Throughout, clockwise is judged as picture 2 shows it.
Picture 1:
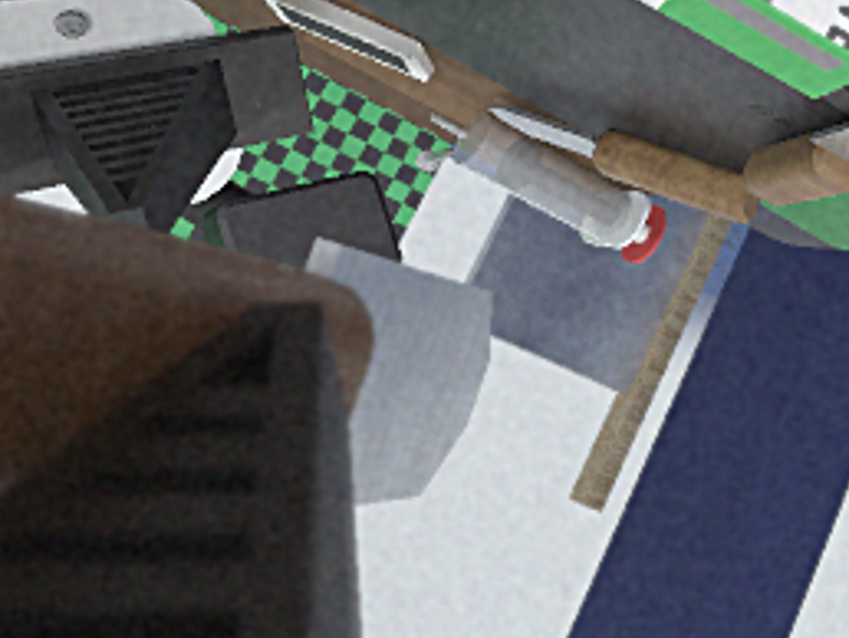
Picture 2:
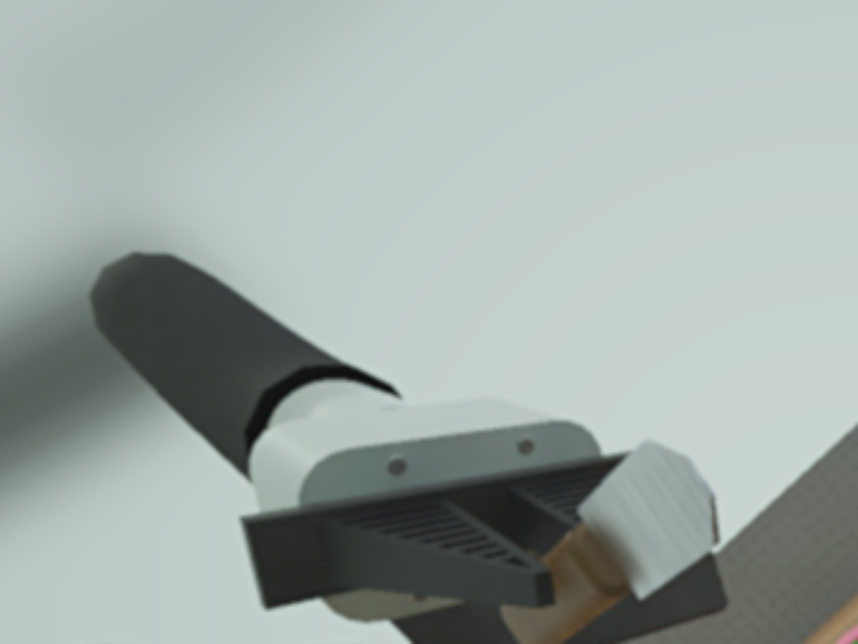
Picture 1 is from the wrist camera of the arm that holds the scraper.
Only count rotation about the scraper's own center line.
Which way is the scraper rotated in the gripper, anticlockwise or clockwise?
Anticlockwise

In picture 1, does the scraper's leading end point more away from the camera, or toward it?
Away

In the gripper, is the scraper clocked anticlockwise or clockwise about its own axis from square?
Anticlockwise
